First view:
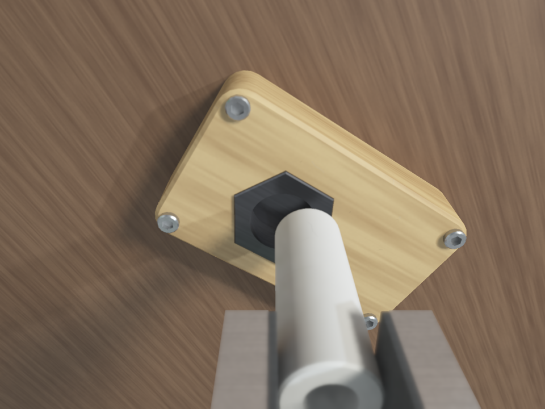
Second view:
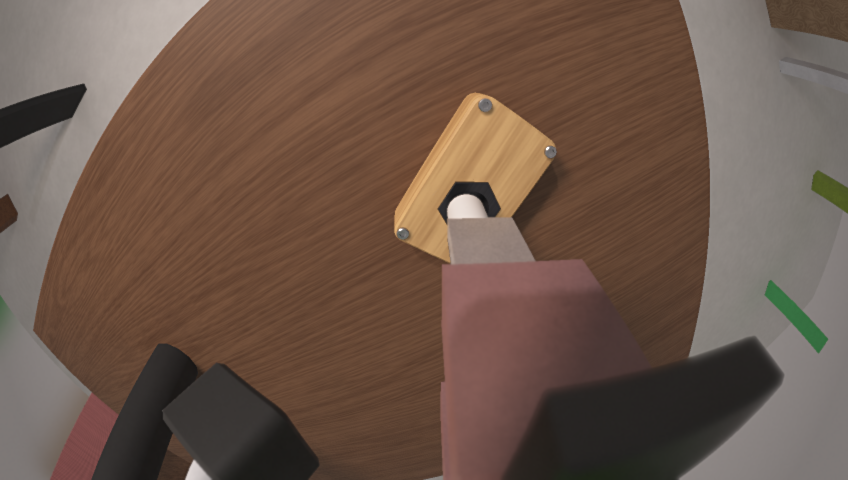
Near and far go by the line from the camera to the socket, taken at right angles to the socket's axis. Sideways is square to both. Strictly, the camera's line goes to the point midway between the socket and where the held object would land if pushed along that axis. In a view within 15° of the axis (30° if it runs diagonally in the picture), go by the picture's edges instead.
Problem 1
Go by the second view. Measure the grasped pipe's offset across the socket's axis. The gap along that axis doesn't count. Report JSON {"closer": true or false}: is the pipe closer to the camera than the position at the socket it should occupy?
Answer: {"closer": true}
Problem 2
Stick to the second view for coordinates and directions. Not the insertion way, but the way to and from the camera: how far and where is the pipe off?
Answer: 8.3 mm too close to the camera
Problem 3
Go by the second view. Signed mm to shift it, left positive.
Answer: -2.6 mm
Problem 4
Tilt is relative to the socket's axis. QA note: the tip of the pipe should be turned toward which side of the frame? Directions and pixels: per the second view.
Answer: Left
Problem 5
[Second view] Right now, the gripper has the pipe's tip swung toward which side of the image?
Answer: Right
